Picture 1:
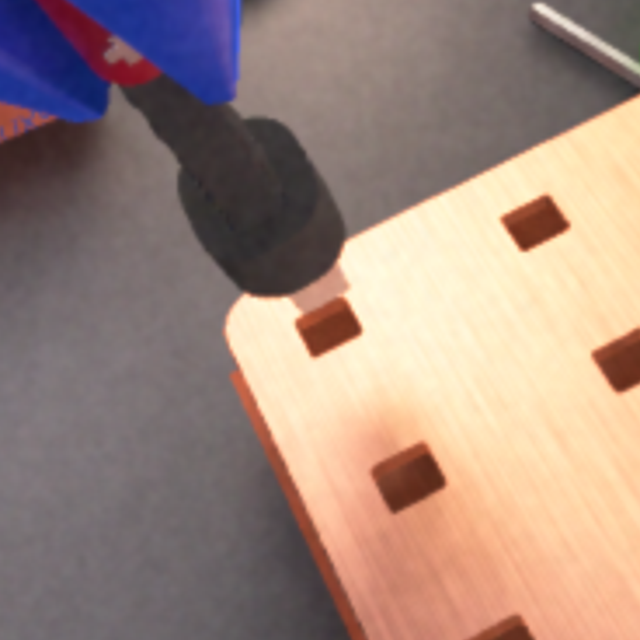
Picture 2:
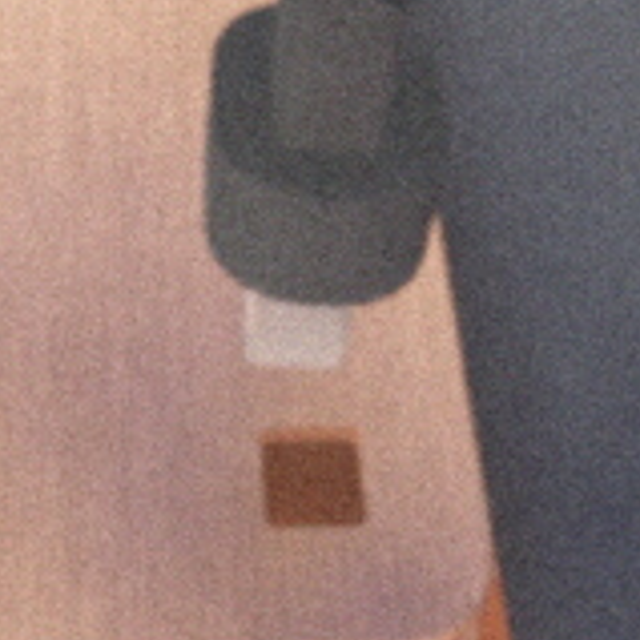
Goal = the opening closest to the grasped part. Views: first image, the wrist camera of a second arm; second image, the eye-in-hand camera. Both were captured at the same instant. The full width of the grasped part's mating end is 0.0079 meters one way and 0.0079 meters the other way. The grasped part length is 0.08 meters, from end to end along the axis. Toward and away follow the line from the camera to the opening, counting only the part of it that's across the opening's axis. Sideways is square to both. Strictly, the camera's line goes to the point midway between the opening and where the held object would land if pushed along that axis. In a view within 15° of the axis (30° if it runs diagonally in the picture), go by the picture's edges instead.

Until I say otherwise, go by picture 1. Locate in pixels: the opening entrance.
x=328, y=326
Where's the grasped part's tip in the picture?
x=317, y=281
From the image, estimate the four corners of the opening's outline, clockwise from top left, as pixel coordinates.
x=291, y=320, x=344, y=293, x=366, y=333, x=312, y=360
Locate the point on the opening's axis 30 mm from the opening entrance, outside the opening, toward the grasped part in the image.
x=266, y=196
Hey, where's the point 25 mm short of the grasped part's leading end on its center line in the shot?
x=254, y=197
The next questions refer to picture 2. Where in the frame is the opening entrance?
x=312, y=476
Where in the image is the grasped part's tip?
x=292, y=328
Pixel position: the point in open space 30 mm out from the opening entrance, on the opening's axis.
x=312, y=324
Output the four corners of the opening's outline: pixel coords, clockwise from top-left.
x=258, y=428, x=358, y=425, x=369, y=526, x=265, y=529
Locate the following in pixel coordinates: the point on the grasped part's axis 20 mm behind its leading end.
x=316, y=165
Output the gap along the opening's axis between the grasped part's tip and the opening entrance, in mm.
17
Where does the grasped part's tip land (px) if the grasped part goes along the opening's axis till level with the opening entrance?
x=294, y=409
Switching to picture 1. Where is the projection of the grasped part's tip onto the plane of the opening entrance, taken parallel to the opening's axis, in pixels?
x=350, y=350
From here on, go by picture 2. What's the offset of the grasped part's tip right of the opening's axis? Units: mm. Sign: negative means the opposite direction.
-2
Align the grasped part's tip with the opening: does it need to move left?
no
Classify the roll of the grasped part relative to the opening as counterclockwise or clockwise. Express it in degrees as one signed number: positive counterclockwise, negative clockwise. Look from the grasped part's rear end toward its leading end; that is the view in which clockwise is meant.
-3
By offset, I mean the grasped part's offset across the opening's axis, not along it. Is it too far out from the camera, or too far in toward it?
Too far out from the camera, 6 mm.
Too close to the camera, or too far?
Too far.
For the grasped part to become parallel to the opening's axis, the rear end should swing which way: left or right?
left
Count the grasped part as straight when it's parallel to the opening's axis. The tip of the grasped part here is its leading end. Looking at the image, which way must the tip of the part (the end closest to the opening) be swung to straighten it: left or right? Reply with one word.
right
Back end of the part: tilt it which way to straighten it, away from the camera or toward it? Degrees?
Toward the camera, 11°
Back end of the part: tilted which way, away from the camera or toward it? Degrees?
Away from the camera, 11°
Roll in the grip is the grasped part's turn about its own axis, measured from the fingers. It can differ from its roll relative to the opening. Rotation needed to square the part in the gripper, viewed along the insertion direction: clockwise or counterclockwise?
Clockwise
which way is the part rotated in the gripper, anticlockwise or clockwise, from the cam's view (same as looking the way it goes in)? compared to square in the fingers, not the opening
anticlockwise
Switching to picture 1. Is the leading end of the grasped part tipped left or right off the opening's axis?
right
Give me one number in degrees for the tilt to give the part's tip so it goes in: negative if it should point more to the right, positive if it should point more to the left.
+6°
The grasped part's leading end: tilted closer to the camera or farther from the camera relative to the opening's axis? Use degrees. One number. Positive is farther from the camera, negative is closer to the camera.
11
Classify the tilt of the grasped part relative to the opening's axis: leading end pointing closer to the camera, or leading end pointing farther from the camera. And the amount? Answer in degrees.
11 deg farther
